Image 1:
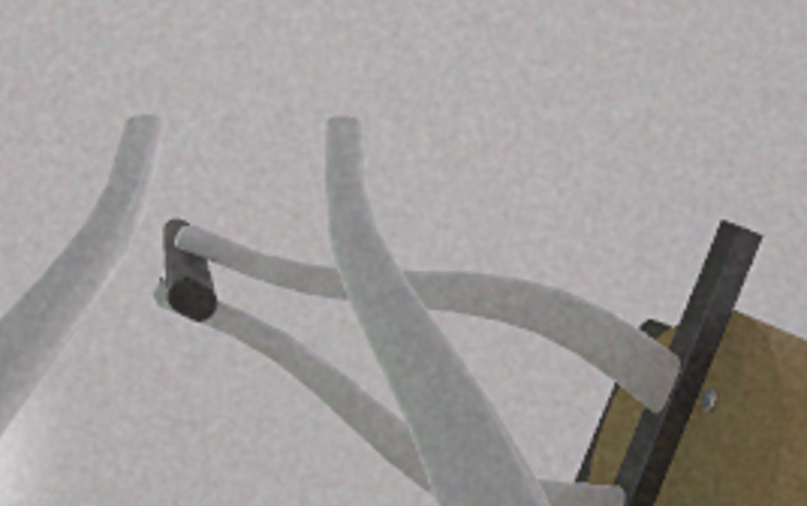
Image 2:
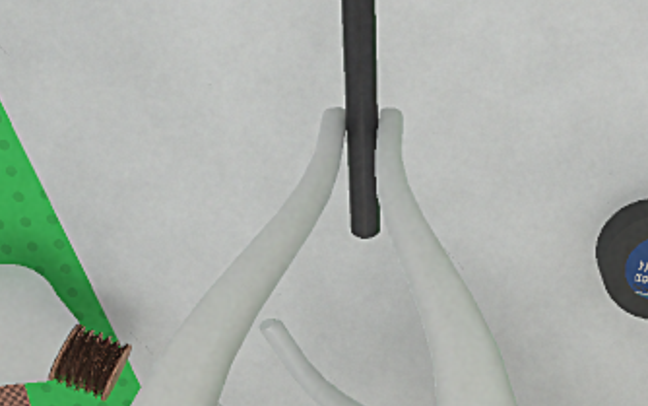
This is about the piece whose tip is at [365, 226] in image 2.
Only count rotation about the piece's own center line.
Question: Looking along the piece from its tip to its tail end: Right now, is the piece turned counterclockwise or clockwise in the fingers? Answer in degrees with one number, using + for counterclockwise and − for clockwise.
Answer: -8

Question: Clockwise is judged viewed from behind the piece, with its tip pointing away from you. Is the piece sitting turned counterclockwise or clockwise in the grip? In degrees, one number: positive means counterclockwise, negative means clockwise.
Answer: 8

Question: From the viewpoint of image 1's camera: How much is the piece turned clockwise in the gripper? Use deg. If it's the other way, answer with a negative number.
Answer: 8
